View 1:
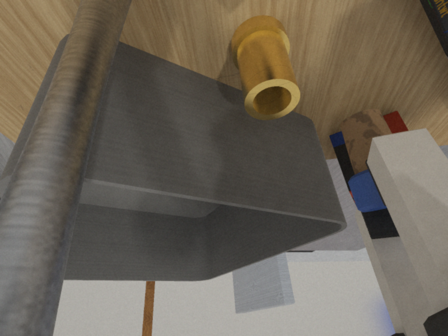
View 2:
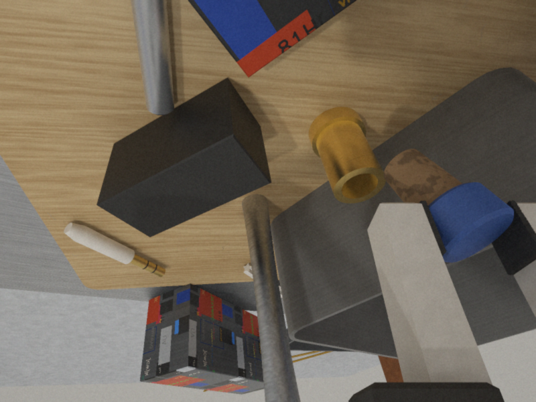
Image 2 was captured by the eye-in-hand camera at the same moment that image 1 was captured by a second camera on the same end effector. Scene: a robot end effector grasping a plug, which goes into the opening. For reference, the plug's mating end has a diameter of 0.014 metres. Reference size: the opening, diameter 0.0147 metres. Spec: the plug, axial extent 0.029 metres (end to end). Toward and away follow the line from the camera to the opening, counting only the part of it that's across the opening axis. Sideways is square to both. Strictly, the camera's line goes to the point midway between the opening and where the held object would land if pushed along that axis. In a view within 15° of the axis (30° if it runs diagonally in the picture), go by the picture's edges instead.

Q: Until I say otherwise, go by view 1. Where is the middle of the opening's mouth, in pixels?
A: (272, 101)
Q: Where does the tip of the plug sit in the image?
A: (359, 119)
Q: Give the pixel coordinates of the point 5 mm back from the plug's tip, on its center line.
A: (364, 132)
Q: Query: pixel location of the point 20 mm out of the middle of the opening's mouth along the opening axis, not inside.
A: (281, 143)
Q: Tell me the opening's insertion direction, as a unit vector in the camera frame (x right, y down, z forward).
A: [-0.07, -0.85, 0.52]
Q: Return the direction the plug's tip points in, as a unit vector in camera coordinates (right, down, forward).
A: [-0.18, -0.93, 0.33]
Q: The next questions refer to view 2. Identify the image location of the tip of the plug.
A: (401, 165)
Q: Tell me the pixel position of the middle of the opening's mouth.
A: (359, 186)
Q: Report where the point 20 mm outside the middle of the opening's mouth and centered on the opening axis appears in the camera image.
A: (377, 227)
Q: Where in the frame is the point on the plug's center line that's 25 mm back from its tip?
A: (465, 226)
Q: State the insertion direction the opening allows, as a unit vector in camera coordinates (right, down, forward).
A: [-0.13, -0.76, 0.64]
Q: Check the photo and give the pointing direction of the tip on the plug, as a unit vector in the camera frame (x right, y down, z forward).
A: [-0.36, -0.68, 0.64]
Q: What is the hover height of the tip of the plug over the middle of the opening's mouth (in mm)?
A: 15.8 mm
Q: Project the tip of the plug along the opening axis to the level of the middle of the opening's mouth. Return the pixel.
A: (382, 133)
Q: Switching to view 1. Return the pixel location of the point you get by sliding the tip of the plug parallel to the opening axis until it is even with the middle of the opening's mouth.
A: (344, 86)
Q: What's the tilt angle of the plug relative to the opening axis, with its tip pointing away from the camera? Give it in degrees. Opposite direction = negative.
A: -14
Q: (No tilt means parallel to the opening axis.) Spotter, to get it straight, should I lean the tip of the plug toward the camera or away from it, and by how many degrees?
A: Away from the camera, 14°
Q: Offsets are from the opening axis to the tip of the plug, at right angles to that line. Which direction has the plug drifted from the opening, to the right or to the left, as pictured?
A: It has drifted to the right.
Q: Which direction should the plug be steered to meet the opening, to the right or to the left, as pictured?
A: It should be steered to the left.
